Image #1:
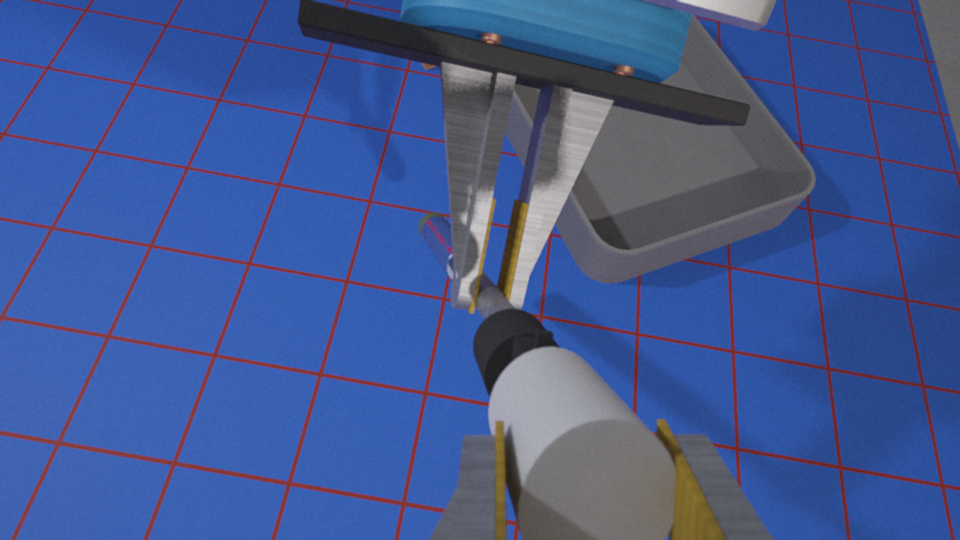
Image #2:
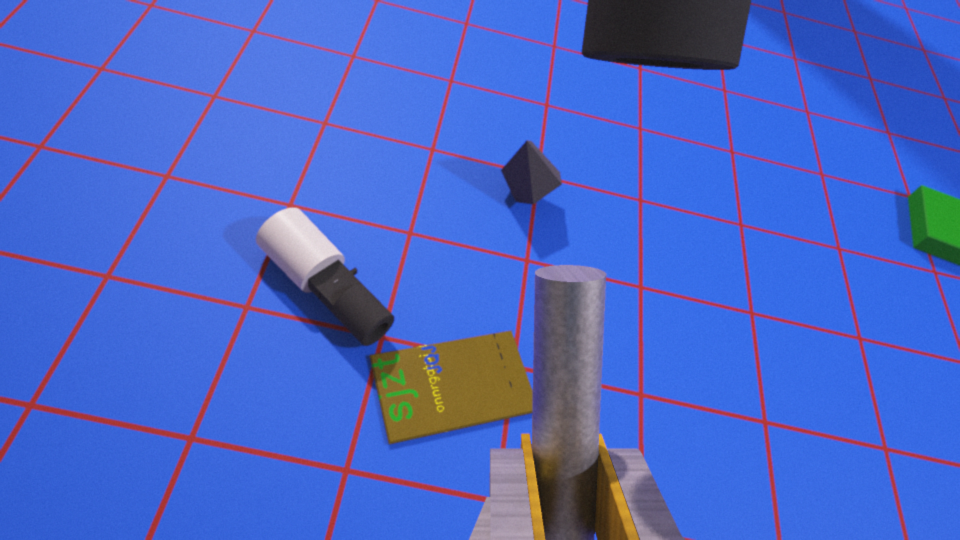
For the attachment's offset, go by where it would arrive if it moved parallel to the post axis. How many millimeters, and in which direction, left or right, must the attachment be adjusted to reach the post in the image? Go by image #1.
6.7 mm, right
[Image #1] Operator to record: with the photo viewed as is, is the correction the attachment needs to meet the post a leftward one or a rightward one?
Rightward
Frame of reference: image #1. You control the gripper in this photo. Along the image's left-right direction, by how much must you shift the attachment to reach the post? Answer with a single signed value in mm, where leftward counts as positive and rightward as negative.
-6.7 mm
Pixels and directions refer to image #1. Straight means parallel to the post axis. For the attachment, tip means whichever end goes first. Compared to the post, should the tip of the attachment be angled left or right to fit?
Left.
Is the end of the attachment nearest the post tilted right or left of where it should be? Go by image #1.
right
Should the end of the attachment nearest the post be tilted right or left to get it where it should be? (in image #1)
left
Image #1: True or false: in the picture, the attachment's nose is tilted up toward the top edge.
False
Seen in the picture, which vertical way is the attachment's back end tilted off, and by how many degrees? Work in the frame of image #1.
Up, 3°
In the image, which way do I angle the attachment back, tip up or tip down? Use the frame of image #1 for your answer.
Tip up
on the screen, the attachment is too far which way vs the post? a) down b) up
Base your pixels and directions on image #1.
b
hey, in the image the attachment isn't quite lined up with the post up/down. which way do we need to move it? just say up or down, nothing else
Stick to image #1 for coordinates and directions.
down
